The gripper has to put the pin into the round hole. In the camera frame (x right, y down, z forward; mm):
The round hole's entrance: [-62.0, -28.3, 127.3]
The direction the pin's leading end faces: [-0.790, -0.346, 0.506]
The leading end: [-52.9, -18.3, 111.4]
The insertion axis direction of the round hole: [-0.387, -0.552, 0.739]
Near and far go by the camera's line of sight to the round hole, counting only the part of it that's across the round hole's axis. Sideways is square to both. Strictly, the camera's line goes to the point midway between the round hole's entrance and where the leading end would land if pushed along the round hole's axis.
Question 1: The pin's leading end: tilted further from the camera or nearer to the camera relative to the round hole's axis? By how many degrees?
8 degrees further
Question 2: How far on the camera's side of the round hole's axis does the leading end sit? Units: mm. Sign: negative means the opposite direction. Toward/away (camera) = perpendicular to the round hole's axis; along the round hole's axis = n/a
1.7
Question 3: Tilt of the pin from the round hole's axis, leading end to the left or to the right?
Left
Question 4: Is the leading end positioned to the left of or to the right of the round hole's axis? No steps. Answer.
Right
